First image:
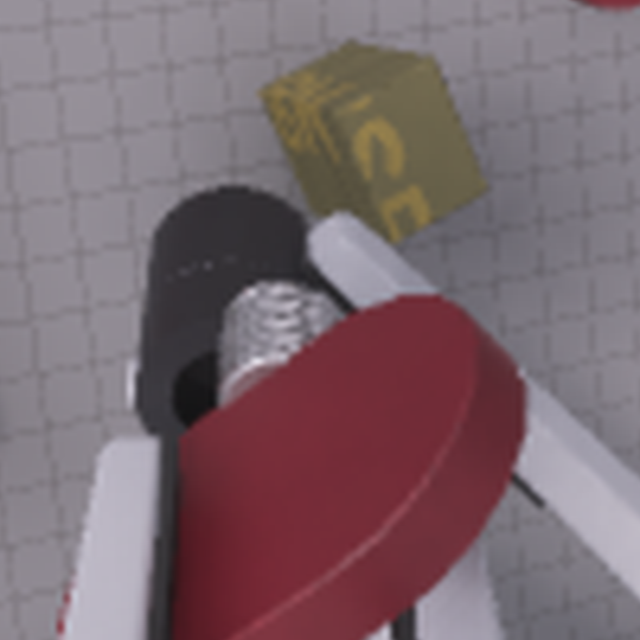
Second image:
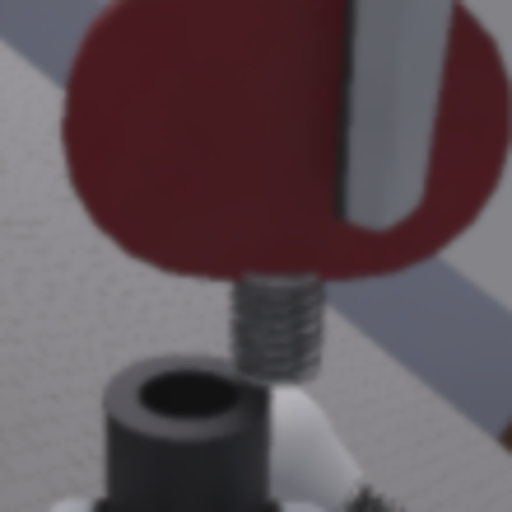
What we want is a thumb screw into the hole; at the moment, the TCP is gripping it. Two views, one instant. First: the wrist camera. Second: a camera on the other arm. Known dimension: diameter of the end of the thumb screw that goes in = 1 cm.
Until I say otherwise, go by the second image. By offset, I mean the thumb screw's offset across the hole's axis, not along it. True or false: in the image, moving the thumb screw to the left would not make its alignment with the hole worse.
True
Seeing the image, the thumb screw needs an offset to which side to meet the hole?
The left
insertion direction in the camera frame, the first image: [-0.02, -0.52, 0.86]
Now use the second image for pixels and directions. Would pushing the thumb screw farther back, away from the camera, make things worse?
Yes
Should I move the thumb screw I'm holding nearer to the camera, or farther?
I should move it nearer.
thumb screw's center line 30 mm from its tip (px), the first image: [281, 553]
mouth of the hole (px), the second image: [188, 394]
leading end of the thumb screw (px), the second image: [274, 366]
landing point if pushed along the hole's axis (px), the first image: [279, 318]
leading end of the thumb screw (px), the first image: [279, 326]
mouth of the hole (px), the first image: [229, 397]
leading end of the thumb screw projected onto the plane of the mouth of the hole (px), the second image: [273, 377]
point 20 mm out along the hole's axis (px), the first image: [224, 542]
